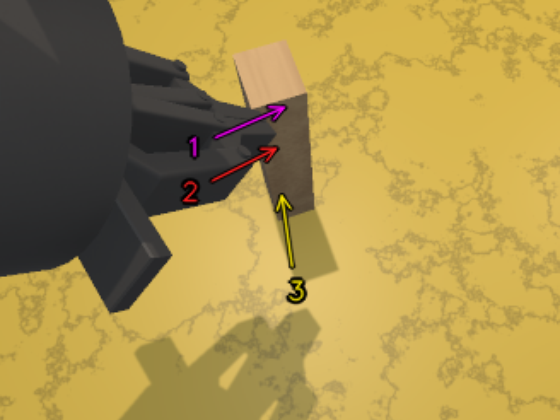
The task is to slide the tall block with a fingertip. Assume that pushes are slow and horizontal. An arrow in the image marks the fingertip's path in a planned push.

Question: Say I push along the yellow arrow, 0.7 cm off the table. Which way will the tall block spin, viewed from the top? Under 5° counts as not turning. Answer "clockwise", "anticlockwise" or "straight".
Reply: clockwise
